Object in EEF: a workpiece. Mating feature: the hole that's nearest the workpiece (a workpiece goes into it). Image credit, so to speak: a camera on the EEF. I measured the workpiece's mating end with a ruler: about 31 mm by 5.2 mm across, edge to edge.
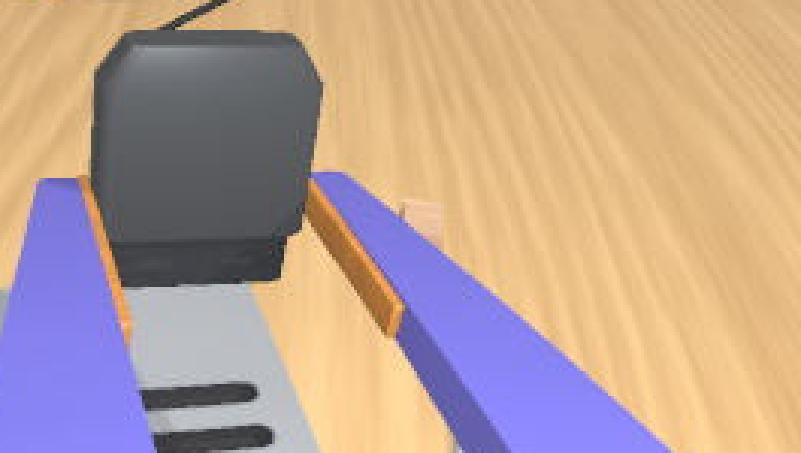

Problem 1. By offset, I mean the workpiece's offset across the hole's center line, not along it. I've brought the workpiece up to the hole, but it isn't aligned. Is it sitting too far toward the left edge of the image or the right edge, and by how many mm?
The right edge, 2 mm
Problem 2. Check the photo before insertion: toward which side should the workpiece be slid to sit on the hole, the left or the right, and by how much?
The left, 2 mm
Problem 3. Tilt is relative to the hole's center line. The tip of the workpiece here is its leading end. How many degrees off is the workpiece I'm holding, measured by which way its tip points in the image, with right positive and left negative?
-3°
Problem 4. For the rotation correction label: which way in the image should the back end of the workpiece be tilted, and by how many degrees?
Left, 3°
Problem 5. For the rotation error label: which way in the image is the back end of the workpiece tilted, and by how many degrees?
Right, 3°
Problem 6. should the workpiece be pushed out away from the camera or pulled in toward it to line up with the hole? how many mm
pulled in toward the camera, 2 mm
